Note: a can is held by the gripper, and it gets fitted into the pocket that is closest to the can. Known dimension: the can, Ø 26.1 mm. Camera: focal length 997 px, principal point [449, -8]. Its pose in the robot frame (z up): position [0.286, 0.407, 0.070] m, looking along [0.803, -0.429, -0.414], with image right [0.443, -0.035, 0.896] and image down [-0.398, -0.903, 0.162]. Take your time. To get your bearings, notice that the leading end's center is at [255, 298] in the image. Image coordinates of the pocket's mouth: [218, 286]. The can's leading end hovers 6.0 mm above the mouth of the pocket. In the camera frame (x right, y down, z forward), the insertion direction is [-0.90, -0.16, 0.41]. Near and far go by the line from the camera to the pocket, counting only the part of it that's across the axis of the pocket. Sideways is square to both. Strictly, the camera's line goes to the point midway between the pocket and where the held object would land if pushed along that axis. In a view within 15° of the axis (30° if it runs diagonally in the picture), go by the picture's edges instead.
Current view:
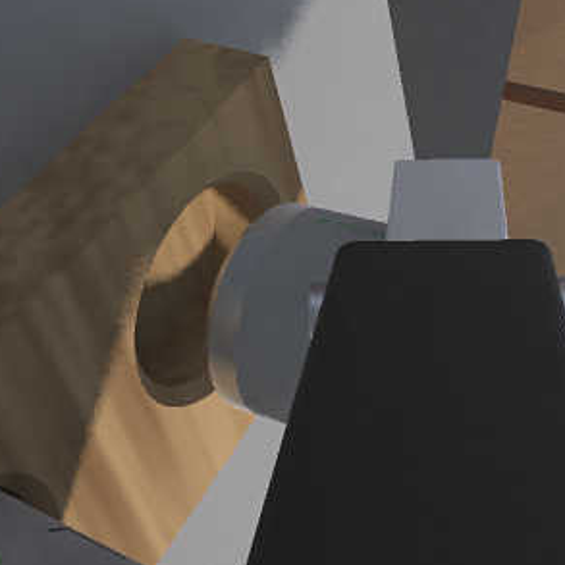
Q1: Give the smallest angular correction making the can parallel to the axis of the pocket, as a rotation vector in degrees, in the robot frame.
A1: [1, -4, 0]
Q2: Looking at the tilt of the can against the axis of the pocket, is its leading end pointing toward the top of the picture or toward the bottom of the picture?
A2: down
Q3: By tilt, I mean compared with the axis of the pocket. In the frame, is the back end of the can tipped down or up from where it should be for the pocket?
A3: up
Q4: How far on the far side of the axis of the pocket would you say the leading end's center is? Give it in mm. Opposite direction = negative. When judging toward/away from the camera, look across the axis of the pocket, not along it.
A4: 0.2
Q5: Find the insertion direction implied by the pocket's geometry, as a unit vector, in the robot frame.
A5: [0.00, 0.00, -1.00]
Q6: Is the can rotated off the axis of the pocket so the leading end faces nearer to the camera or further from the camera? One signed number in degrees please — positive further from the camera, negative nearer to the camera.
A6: -1
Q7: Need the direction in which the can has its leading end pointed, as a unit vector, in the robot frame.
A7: [-0.06, -0.02, -1.00]
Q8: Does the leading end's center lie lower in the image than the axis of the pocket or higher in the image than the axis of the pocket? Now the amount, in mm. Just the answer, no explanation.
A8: higher, 0.2 mm
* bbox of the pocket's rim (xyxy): [146, 186, 278, 391]
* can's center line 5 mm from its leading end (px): [288, 307]
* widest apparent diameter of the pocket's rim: 217 px
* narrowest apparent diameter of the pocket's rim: 110 px
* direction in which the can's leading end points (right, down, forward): [-0.92, -0.12, 0.37]
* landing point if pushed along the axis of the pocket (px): [219, 285]
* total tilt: 4°
